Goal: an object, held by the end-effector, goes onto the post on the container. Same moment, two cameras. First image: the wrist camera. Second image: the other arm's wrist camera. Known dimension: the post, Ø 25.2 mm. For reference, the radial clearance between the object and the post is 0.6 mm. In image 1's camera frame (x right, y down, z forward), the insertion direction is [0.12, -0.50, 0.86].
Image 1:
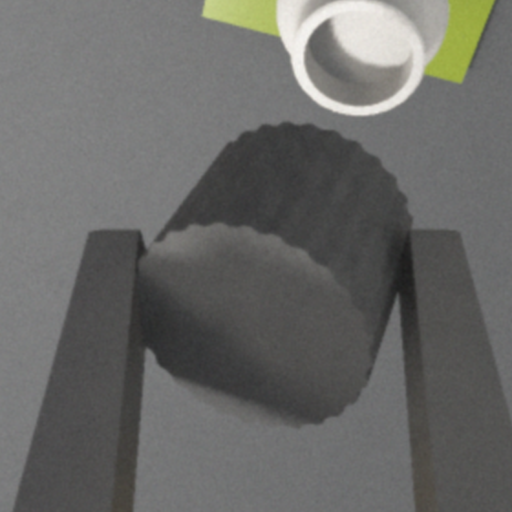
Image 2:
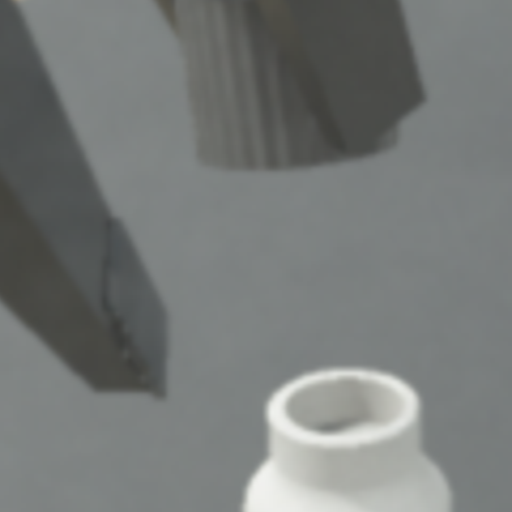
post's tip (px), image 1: x=358, y=60
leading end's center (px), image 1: x=306, y=217
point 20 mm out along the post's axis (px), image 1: x=353, y=117
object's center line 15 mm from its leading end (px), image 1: x=273, y=280
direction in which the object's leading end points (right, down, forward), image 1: [0.33, -0.43, 0.84]
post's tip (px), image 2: x=344, y=405
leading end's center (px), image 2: x=300, y=149
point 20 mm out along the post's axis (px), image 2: x=339, y=298
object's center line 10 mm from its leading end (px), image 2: x=291, y=85
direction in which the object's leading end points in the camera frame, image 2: [0.08, 0.93, 0.36]
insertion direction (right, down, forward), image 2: [-0.02, 0.84, 0.54]
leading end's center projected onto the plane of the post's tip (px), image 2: x=313, y=396
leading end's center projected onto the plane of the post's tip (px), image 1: x=327, y=69
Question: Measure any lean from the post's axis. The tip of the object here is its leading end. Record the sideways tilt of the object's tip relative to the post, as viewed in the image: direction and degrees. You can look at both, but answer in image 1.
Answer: Right, 12°
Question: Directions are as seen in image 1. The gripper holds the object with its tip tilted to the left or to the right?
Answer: The tip is tilted to the right.
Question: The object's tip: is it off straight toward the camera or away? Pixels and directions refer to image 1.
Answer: Away, by 2°.
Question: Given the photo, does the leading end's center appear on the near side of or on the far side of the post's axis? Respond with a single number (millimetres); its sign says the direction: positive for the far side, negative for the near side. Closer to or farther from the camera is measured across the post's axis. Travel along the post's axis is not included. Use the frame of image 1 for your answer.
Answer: 2.6
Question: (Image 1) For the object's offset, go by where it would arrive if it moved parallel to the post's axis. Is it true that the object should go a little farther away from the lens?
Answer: No
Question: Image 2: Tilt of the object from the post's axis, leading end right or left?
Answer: right
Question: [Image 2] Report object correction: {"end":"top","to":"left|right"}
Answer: {"end":"top","to":"right"}
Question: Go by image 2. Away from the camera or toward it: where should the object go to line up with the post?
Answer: Toward it
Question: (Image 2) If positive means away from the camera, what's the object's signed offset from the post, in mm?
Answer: +3.5 mm
